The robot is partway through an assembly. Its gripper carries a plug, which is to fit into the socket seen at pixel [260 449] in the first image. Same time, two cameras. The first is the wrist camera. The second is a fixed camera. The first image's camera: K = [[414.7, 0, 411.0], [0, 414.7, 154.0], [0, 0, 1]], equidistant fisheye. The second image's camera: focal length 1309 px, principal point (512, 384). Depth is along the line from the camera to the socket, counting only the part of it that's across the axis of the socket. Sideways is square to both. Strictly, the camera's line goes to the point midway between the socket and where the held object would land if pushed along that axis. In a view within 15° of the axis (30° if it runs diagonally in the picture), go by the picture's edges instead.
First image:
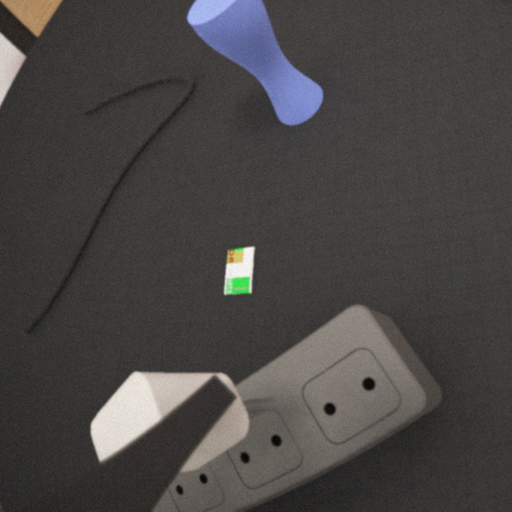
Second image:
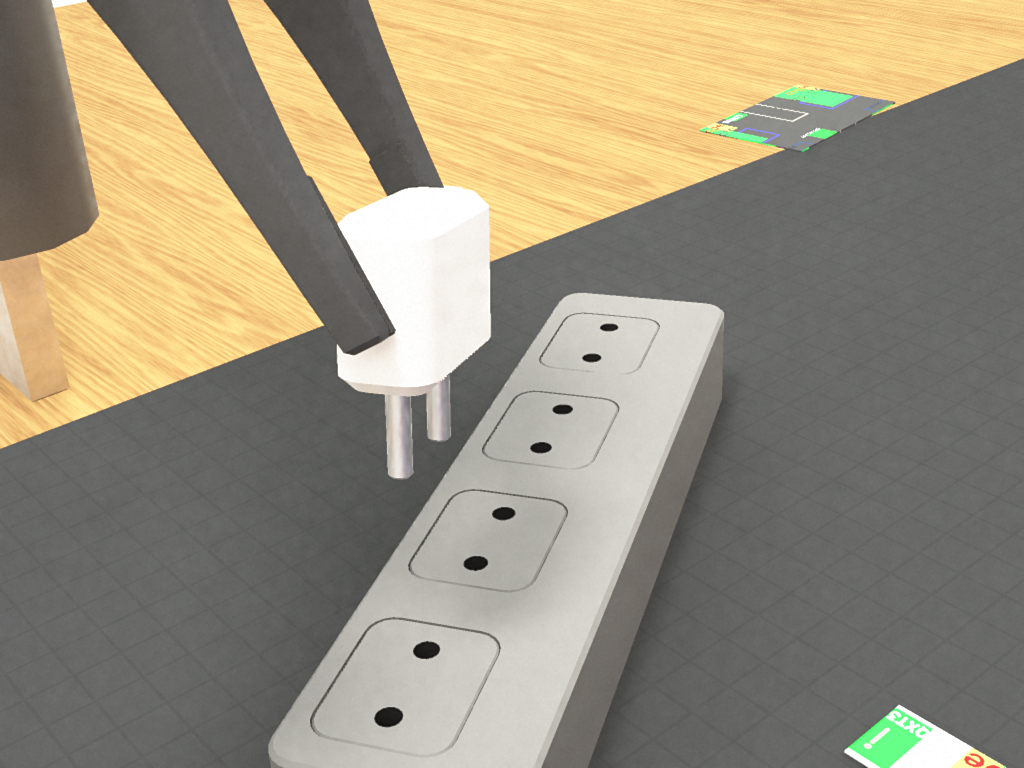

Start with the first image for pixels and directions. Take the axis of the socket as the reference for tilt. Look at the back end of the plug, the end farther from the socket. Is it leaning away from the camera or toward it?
Away

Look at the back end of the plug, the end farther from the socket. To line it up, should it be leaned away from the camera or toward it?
Toward it

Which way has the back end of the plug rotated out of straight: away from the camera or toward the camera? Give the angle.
Away from the camera, 10°

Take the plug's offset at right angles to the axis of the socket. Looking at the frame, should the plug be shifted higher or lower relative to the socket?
Lower

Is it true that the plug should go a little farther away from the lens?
Yes

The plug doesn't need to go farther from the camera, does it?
Yes, it does.

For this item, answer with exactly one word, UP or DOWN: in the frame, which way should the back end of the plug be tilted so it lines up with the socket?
UP
